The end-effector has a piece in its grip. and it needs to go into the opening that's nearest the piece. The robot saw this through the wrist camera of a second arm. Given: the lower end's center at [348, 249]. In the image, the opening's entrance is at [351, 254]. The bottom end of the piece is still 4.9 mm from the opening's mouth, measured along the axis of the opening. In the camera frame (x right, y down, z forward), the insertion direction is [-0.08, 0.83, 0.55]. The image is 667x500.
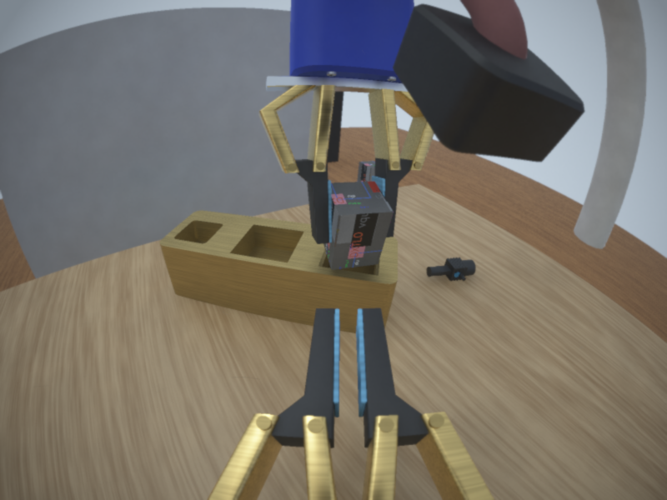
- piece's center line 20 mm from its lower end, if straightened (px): [351, 223]
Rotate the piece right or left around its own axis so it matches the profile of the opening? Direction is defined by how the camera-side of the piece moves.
left
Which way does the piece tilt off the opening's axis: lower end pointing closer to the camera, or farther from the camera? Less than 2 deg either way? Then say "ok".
farther
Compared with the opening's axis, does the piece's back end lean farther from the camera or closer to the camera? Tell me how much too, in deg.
11.6 deg closer
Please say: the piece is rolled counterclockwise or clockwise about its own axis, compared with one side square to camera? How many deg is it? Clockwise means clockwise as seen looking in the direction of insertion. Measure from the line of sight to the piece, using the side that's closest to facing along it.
23.1 deg counterclockwise
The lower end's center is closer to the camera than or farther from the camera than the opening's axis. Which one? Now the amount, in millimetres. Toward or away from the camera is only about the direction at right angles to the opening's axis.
2.3 mm closer
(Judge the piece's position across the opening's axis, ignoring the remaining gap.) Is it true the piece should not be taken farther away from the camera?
No
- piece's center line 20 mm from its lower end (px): [352, 227]
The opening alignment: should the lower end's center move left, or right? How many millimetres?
2.6 mm right
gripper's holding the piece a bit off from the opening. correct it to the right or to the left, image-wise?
to the right
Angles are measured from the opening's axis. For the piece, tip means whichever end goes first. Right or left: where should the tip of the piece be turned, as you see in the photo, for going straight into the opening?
right
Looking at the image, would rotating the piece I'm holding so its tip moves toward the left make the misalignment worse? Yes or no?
Yes
